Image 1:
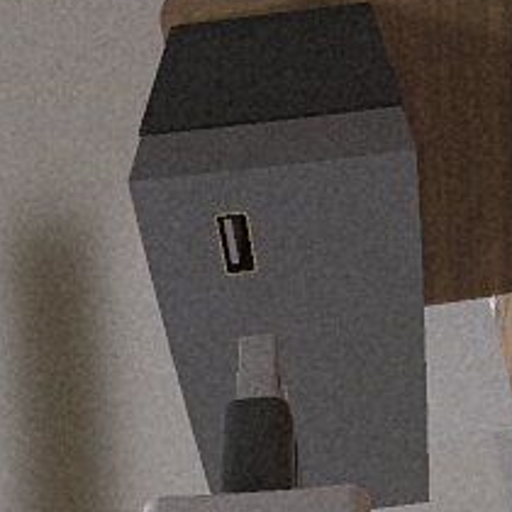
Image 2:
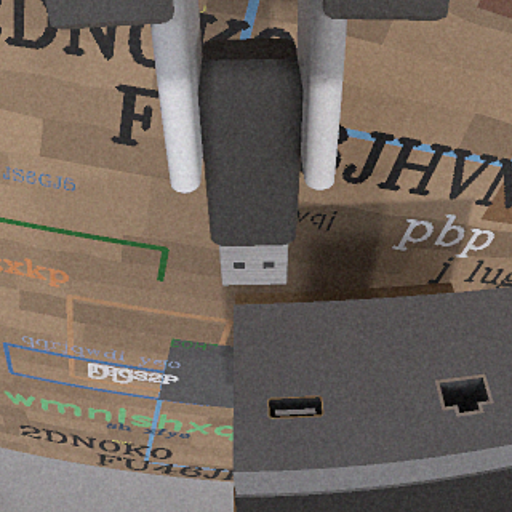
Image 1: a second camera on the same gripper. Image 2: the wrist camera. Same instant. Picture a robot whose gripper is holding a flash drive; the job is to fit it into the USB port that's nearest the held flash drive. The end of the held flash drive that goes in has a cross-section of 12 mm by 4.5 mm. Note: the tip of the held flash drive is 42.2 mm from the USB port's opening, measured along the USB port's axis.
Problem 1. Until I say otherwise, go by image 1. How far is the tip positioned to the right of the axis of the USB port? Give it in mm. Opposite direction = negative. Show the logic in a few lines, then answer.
Tip at [263, 368], USB port at [236, 244]
Gap along the axis ≈ 42.2 mm
Pushed straight in, it lands at [264, 197]
Its miss has a component of 27.0 px to the right
Scale that way ≈ 5.79 px/mm
Offset = 27.0 / 5.79 = 4.7 mm
So: 4.7

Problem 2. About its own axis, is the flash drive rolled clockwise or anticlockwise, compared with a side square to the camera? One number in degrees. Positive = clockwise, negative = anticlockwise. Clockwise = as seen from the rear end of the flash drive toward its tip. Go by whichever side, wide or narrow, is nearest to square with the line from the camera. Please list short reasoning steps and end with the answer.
Across its tip, its midline runs from [246, 369] to [281, 366]
Square to the camera, that would run from [246, 367] to [281, 368]
So it's rolled about 8° anticlockwise
So: -8

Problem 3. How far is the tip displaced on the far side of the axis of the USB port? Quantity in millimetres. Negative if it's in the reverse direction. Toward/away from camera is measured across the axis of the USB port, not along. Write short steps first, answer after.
Image 1: tip at [263, 368], USB port at [236, 244]
Image 2: tip at [254, 276], USB port at [295, 407]
Let g be the gap along the axis, d the offset away from image 1's camera, and s the offset to the right in image 1
s ≈ 4.7 mm
In image 1 it looks 16.0 mm out along the axis: 0.57 g + 0.82 d - 0.02 s = 16.0
In image 2 it looks -9.9 mm across the axis (right is positive): 1.0 d + 0.03 s = -9.9
Solving: g = 42.7 mm, d = -10.0 mm
So: -10.0
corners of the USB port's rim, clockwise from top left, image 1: [216, 216], [245, 213], [255, 270], [227, 273]
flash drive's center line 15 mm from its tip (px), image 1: [263, 455]
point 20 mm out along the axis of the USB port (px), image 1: [232, 316]
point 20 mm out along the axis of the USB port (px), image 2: [299, 364]
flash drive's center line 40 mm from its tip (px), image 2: [250, 90]
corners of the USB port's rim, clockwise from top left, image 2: [268, 399], [320, 396], [322, 415], [269, 417]
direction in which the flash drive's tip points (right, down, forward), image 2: [0.03, 0.80, 0.61]
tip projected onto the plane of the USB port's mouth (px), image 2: [257, 386]
